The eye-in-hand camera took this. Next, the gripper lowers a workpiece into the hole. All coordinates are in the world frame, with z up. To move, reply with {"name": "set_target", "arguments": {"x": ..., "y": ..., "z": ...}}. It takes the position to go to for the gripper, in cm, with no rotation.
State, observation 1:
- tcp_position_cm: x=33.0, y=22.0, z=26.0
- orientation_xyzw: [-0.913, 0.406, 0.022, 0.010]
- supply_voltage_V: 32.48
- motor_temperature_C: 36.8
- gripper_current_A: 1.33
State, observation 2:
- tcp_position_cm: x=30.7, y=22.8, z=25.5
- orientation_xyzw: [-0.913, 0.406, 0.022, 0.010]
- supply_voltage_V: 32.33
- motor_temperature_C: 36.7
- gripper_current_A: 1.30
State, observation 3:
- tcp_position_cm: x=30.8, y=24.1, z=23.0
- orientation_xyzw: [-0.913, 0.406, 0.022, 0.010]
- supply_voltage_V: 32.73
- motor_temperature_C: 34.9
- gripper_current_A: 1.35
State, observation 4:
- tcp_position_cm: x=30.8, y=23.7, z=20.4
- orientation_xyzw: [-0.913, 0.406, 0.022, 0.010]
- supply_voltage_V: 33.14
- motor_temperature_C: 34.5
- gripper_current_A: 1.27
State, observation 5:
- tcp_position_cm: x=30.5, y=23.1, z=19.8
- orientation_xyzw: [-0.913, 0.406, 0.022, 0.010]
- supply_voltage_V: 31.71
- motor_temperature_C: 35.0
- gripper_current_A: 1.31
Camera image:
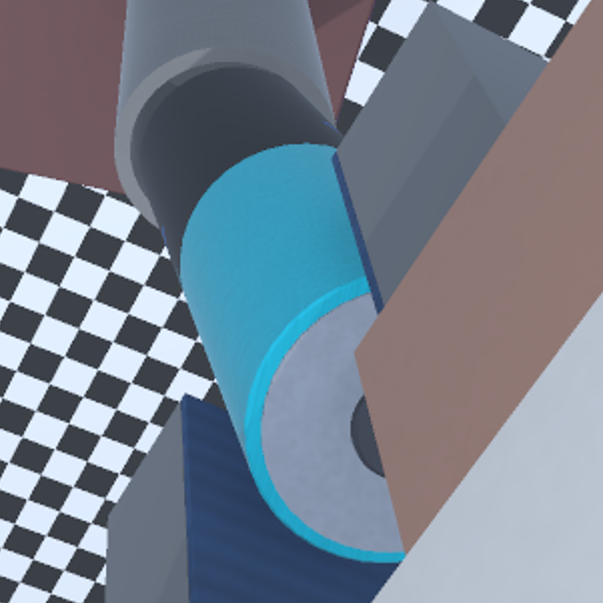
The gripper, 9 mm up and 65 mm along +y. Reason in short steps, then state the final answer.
Now at x=30.5, y=23.1, z=19.8
Move by x=0.0, y=6.5, z=0.9
x: 30.5 + 0.0 = 30.5
y: 23.1 + 6.5 = 29.6
z: 19.8 + 0.9 = 20.7
Answer: {"name": "set_target", "arguments": {"x": 30.5, "y": 29.6, "z": 20.7}}
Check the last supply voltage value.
31.71 V
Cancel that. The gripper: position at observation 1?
x=33.0, y=22.0, z=26.0
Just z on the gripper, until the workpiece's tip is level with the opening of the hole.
{"name": "set_target", "arguments": {"x": 30.5, "y": 23.1, "z": 19.4}}
